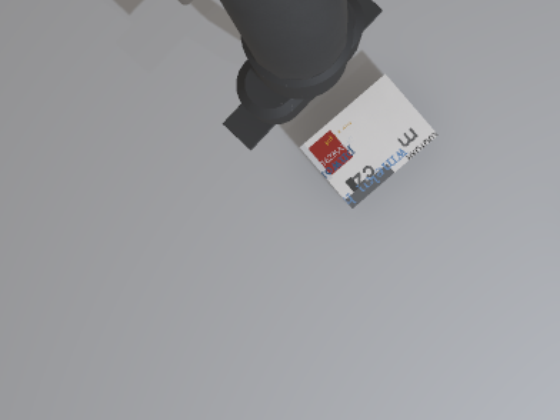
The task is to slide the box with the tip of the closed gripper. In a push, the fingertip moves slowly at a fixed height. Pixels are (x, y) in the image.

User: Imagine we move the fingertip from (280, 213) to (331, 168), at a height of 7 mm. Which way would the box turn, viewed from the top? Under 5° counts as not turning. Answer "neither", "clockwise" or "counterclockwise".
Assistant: neither
